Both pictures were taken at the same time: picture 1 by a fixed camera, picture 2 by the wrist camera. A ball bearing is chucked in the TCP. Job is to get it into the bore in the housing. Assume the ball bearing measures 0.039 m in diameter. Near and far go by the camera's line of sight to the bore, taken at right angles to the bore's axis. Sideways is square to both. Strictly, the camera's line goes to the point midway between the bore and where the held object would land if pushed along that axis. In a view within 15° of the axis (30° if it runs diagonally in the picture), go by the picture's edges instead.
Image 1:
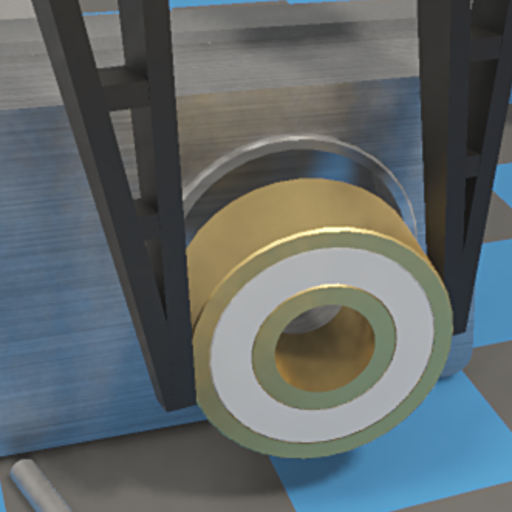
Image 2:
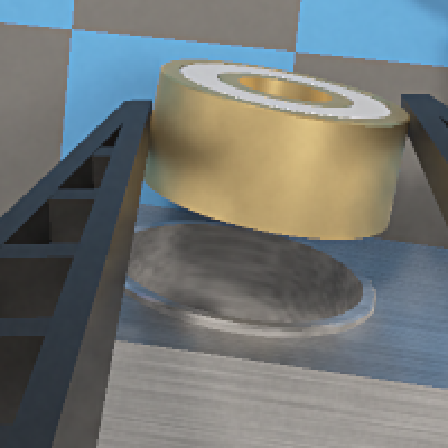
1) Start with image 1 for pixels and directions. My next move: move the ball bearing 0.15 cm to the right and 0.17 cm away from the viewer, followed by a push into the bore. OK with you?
No. Swing the ball bearing's rear end 3 deg to the right, pivoting on its leading end. Then make that move, and slide it straight in.
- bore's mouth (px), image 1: (293, 260)
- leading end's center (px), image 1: (300, 292)
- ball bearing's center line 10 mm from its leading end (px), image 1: (315, 325)
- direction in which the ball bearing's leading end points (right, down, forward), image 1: [-0.36, -0.45, 0.82]
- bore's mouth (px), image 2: (239, 267)
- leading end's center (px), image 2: (264, 194)
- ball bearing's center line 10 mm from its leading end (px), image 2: (276, 132)
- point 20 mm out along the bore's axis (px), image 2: (258, 145)
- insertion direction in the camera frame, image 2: [-0.14, 0.98, 0.12]
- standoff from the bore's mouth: 1.27 cm
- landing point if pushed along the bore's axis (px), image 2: (252, 271)
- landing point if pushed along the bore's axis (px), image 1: (280, 257)
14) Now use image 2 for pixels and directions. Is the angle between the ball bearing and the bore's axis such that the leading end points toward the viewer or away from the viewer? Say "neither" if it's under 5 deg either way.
neither
